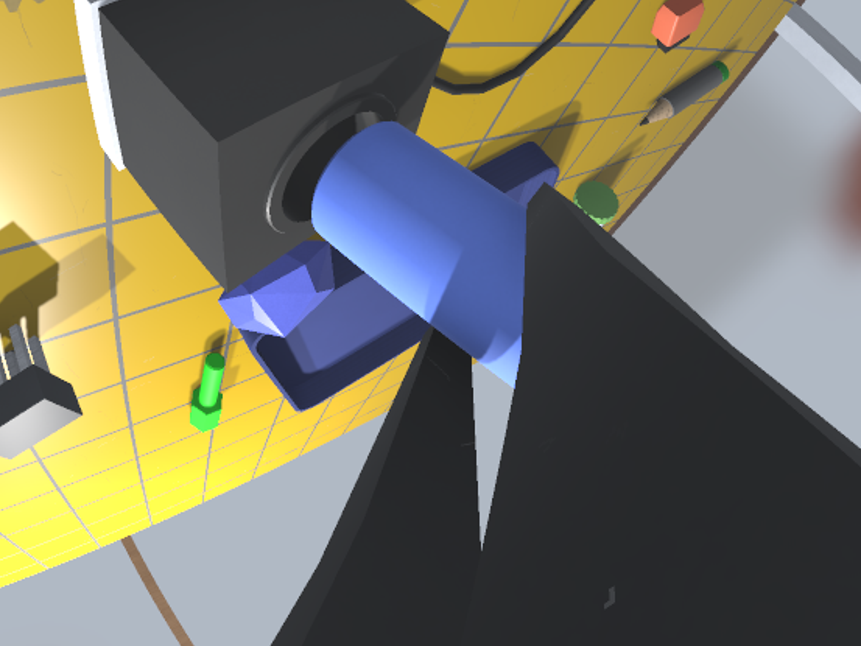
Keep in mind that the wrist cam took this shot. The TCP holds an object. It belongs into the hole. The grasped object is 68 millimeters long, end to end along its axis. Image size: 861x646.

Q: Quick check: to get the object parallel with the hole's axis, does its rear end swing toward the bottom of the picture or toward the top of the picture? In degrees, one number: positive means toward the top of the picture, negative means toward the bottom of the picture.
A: -5
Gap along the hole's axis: 5 mm
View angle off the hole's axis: 64°
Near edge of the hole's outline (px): (310, 146)
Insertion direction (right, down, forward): [-0.74, -0.64, 0.21]
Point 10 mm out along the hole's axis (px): (369, 199)
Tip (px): (357, 177)
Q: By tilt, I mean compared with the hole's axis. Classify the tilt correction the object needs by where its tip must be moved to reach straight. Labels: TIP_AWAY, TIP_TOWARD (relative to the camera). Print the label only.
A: TIP_TOWARD
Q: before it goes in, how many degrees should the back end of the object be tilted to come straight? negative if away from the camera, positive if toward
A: -6°
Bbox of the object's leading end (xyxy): [312, 123, 399, 228]
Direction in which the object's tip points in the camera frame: [-0.78, -0.55, 0.31]
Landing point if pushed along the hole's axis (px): (342, 164)
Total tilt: 8°
